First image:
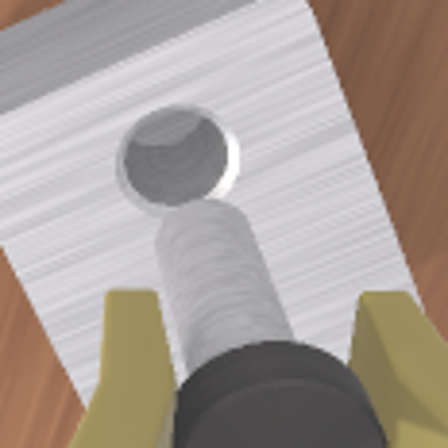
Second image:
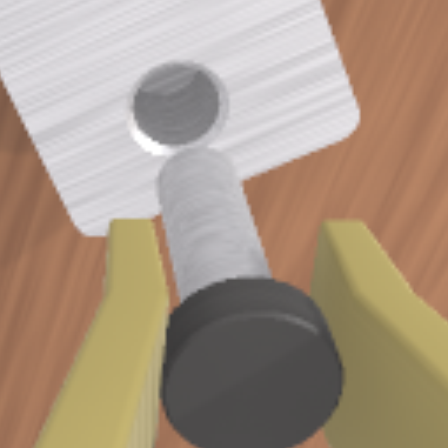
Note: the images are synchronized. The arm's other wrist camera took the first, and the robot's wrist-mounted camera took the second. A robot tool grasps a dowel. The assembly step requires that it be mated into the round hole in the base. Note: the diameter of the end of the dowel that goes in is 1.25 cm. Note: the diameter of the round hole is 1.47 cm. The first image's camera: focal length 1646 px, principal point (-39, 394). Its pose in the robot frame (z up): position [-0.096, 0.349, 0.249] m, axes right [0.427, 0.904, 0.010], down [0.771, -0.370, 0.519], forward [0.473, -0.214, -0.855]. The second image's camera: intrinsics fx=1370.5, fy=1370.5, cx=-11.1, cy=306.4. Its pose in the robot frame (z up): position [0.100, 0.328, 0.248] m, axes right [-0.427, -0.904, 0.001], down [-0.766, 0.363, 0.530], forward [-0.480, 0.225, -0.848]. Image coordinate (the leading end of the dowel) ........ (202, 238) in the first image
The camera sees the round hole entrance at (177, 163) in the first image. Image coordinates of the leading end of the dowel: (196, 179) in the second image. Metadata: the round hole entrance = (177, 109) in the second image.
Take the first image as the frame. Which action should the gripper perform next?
It's lined up and straight, so push it straight in.
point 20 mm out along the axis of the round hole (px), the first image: (196, 223)
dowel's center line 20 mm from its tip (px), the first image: (226, 311)
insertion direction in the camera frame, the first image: [-0.01, -0.52, 0.85]
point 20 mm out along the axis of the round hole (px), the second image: (192, 162)
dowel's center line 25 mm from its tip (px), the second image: (218, 262)
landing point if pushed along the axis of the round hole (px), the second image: (176, 111)
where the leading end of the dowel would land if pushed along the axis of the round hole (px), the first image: (177, 160)

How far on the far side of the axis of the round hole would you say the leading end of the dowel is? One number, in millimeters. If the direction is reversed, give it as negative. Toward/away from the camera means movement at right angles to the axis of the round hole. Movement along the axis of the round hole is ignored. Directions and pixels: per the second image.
0.3
